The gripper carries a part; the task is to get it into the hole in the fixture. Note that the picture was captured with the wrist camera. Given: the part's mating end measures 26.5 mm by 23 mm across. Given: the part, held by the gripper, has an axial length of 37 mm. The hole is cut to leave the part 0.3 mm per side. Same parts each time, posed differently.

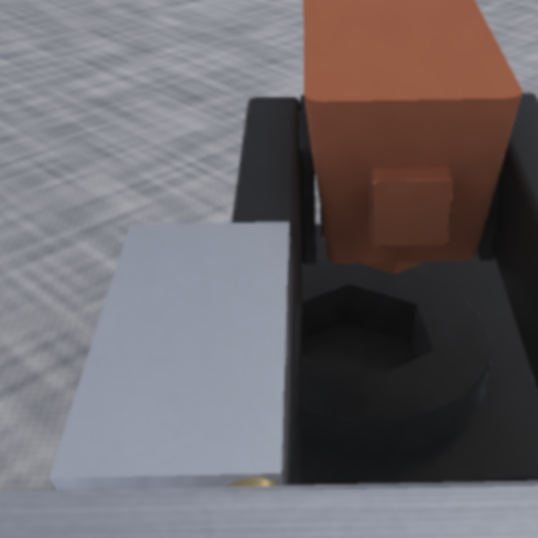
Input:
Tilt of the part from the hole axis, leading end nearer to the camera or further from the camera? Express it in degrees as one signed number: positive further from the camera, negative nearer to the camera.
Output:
4

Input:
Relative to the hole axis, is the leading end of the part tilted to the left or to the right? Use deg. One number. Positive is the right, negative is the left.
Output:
4

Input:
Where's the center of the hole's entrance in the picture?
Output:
(360, 327)

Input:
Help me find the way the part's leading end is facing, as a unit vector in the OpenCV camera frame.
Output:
[0.01, 0.87, 0.50]

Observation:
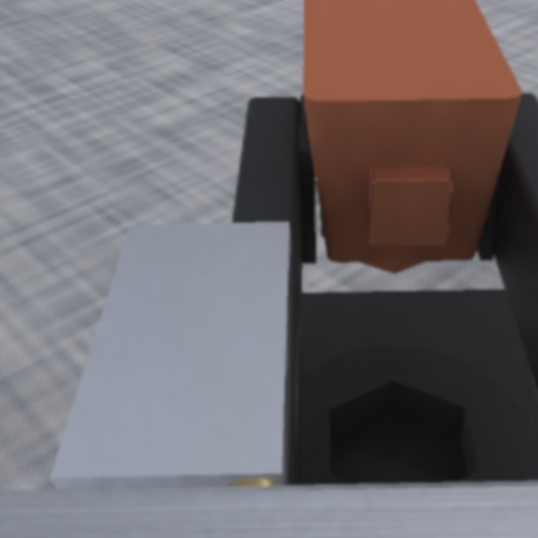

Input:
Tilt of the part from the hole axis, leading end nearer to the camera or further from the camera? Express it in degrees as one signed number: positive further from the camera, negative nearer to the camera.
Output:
0

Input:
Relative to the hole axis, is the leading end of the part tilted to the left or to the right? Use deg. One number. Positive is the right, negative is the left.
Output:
0

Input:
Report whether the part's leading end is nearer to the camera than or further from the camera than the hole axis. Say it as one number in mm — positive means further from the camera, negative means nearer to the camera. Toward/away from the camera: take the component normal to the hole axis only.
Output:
17.0

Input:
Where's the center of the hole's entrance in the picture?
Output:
(400, 439)

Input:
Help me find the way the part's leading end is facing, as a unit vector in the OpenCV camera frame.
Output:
[0.01, 0.87, 0.50]
